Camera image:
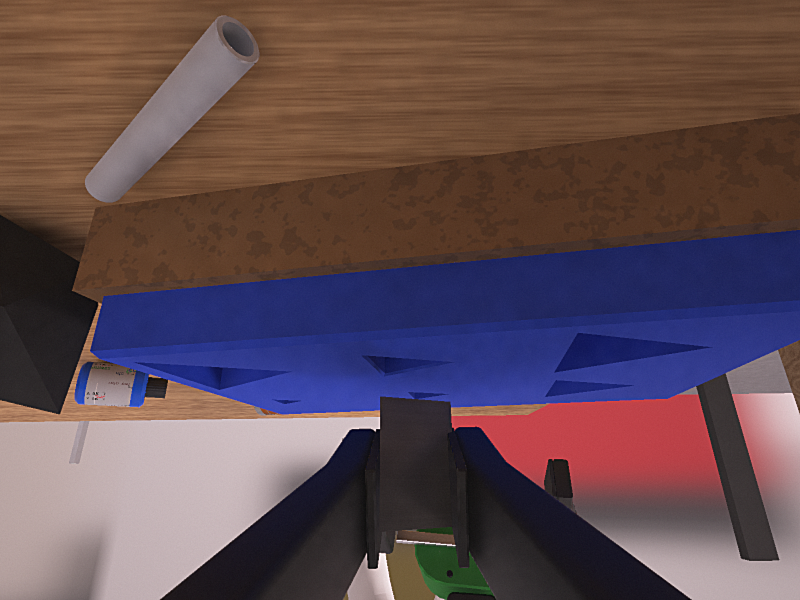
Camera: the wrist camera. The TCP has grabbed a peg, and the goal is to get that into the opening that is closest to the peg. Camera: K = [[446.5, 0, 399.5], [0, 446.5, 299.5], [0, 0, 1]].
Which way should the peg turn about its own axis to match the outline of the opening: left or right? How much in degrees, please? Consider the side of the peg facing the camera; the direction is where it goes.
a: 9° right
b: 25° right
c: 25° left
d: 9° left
d
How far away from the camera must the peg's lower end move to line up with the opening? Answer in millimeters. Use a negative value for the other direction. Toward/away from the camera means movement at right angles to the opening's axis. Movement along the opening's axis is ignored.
-7.6
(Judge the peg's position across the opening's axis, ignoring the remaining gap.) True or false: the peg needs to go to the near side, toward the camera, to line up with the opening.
True
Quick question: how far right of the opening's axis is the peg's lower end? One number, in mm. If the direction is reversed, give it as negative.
1.4
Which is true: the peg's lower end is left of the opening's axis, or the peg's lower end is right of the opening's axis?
right
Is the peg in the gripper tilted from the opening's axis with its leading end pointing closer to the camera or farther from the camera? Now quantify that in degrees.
0°
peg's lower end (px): [405, 402]
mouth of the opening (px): [399, 365]
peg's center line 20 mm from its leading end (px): [406, 476]
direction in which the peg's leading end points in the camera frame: [-0.01, -0.93, 0.37]
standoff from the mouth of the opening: 9.2 mm
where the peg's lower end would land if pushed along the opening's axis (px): [404, 371]
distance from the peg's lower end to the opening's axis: 7.8 mm
